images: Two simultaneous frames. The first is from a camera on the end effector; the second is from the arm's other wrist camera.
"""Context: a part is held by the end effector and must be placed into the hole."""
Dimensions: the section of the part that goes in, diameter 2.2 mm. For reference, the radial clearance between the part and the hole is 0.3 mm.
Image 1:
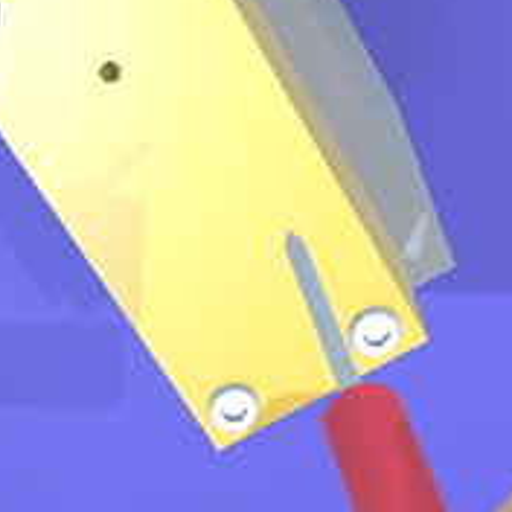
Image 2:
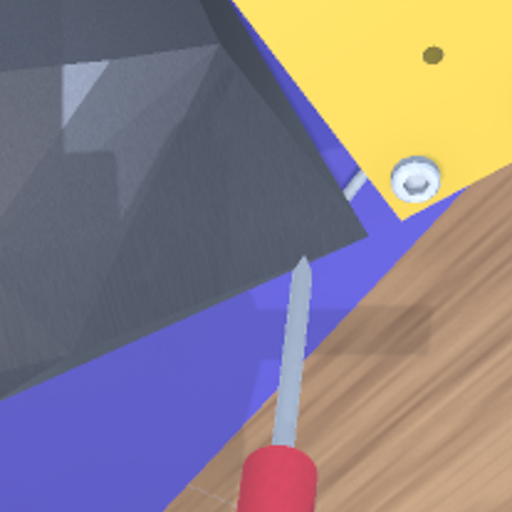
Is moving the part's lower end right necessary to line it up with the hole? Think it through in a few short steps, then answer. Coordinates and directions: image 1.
Tip at x=288, y=231, hole at x=110, y=72
Gap along the axis ≈ 43.9 mm
Pushed straight in, it lands at x=255, y=77
Its miss has a component of 143.0 px right
Scale that way ≈ 8.04 px/mm
Offset = 143.0 / 8.04 = 17.8 mm
Answer: no

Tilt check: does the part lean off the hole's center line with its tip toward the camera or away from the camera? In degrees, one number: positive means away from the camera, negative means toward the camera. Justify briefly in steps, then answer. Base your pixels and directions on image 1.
Tip at x=288, y=231
50 mm back along its center line: x=396, y=503
If it were straight, that would be at x=345, y=488
The difference has a component of 23.7 px away from the camera
At about 9.65 px/mm, that's 23.7 / 9.65 = 2.5 mm
Its back end leans asin(2.5 / 50) = 3° that way, so its tip points toward the camera
Answer: -3

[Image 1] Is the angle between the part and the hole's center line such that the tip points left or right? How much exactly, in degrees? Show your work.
Tip at x=288, y=231
50 mm back along its center line: x=396, y=503
If it were straight, that would be at x=345, y=488
The difference has a component of 50.4 px right
At about 11.78 px/mm, that's 50.4 / 11.78 = 4.3 mm
Its back end leans asin(4.3 / 50) = 5° that way, so its tip points left
Answer: left, 5°

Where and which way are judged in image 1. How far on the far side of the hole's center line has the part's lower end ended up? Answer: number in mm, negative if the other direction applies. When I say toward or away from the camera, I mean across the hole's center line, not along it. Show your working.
Image 1: tip at x=288, y=231, hole at x=110, y=72
Image 2: tip at x=304, y=257, hole at x=433, y=55
Let g be the gap along the axis, d the offset away from image 1's camera, and s the offset to the right in image 1
s ≈ 17.8 mm
In image 1 it looks 17.4 mm out along the axis: 0.36 g + 0.93 d - 0.1 s = 17.4
In image 2 it looks 19.7 mm out along the axis: 0.52 g - 0.85 d = 19.7
Solving: g = 43.9 mm, d = 3.6 mm
Answer: 3.6
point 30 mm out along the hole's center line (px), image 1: x=115, y=172
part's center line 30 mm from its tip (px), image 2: x=284, y=430
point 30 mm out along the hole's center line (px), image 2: x=453, y=187
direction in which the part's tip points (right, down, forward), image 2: [0.09, -0.62, 0.78]
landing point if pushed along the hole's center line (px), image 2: x=294, y=55

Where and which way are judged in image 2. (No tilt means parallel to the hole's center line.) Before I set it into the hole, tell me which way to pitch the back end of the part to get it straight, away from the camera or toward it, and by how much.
Away from the camera by 2°

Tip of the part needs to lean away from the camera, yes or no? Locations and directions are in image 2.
No
